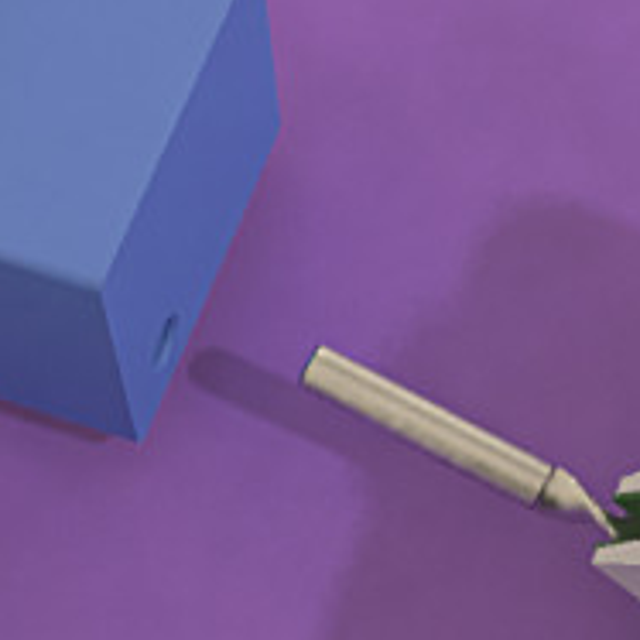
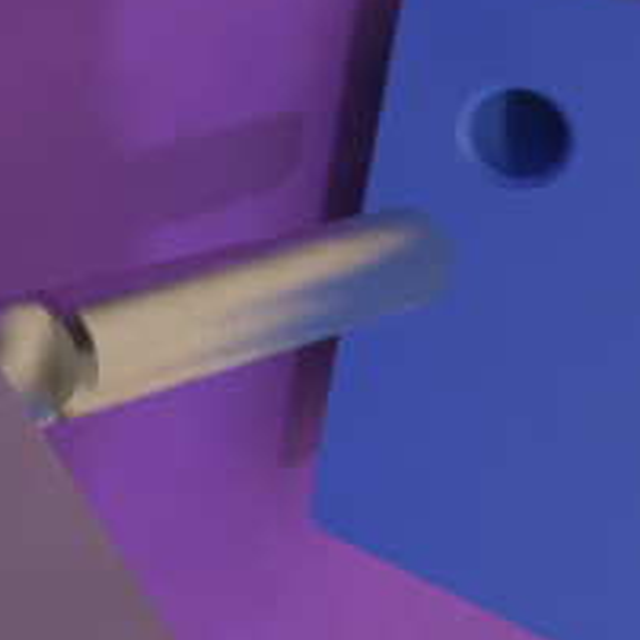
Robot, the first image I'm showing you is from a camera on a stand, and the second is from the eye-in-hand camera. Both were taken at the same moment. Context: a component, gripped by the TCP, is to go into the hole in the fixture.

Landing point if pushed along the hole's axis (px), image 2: (516, 175)
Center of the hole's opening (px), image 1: (165, 343)
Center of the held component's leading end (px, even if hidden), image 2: (408, 255)
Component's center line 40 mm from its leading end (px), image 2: (116, 337)
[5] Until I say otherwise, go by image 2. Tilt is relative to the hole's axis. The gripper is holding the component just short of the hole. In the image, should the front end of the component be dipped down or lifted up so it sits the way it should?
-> up
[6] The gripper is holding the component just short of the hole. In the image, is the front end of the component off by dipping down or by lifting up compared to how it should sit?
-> down
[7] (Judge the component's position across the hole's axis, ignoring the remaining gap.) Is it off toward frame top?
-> No
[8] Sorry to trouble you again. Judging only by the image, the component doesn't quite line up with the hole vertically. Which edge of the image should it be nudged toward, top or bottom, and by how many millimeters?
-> Top, 4 mm
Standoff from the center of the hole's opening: 26 mm
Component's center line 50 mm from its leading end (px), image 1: (555, 495)
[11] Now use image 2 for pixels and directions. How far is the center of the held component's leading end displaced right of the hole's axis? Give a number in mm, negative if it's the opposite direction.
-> 1
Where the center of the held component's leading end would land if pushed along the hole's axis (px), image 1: (173, 321)
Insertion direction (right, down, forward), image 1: [-0.95, -0.29, 0.15]
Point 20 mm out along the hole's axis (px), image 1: (269, 376)
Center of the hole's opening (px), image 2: (513, 136)
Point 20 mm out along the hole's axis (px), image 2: (431, 192)
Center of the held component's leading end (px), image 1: (308, 364)
